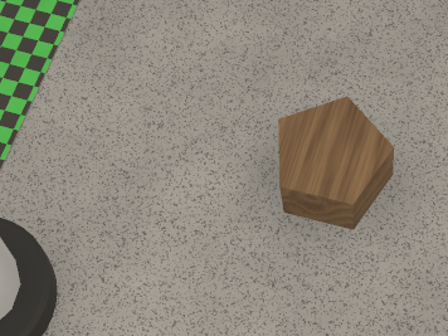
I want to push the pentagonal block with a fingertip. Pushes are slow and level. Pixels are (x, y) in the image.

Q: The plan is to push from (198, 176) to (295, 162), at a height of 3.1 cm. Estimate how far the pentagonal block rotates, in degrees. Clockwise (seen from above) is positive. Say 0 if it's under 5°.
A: 0
